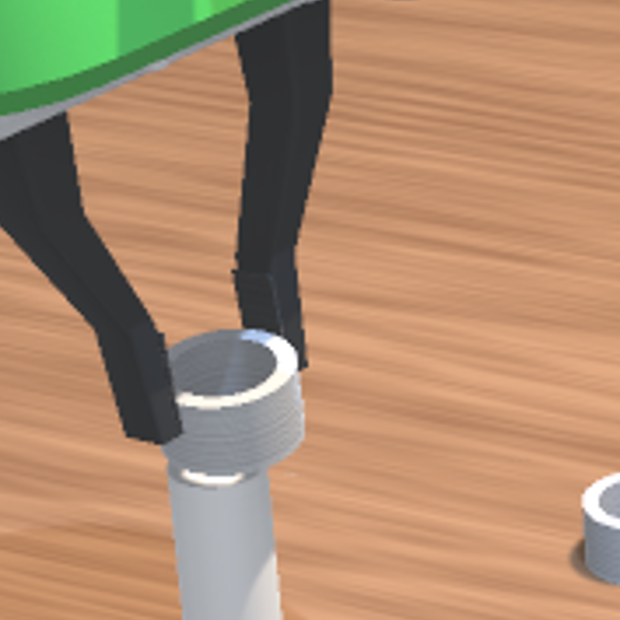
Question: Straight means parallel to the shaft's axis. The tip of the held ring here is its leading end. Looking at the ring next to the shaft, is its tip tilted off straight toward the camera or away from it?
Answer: Its tip is tilted off away from the camera.
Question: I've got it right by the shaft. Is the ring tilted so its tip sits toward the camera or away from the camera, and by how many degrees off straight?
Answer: Tip away from the camera, 4°
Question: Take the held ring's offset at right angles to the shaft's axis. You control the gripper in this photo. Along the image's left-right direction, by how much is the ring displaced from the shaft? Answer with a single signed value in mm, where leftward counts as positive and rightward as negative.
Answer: -3 mm
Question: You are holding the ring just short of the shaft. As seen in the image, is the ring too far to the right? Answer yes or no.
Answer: Yes
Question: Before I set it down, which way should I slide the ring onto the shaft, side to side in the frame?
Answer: Left
